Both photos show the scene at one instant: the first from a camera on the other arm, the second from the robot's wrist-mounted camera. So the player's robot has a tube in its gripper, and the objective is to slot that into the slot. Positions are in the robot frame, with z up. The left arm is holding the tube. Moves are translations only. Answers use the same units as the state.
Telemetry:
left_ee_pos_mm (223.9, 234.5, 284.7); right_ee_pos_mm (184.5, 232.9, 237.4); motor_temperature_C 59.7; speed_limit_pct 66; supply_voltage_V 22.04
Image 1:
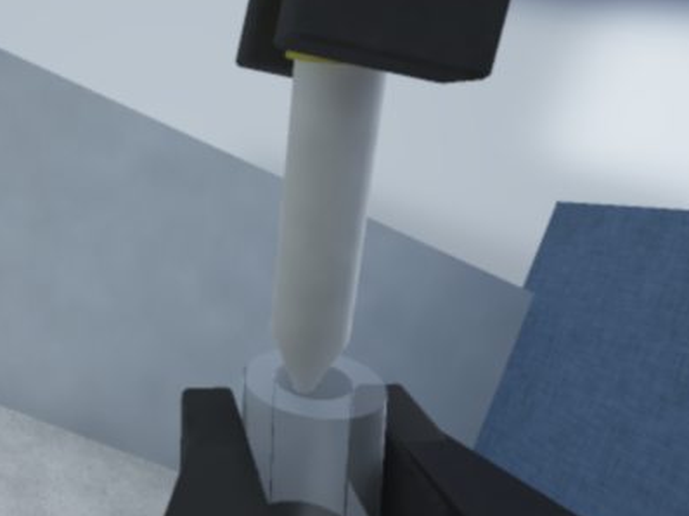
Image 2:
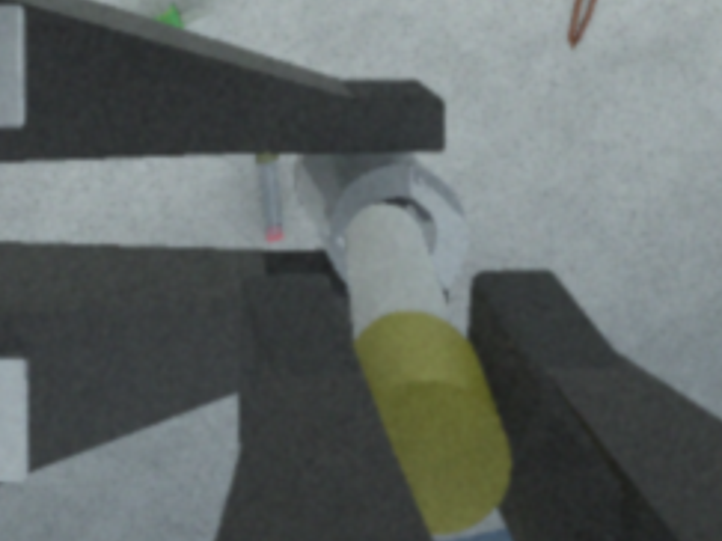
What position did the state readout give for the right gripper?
(184.5, 232.9, 237.4)
